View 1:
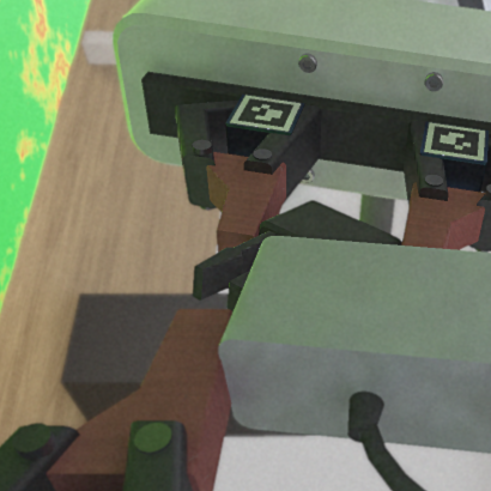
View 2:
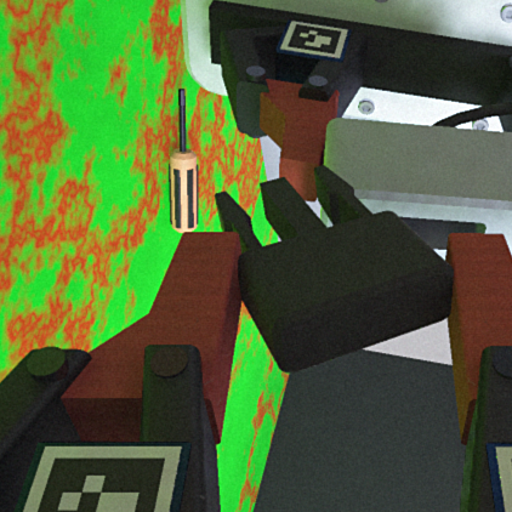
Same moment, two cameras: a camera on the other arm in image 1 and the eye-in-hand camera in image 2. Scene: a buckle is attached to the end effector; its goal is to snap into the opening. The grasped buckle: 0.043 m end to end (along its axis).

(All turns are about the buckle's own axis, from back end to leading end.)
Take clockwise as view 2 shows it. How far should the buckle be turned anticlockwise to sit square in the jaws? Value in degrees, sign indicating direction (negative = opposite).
-5.4
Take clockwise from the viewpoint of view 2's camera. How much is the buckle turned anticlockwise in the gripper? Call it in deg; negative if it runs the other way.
5.4
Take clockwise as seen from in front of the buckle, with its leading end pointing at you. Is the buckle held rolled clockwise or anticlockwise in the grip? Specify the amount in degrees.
Clockwise, 5.4 deg
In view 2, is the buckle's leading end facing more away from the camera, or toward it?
Away
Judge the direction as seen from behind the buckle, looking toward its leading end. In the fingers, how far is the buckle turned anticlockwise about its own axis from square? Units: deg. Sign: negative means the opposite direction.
5.4
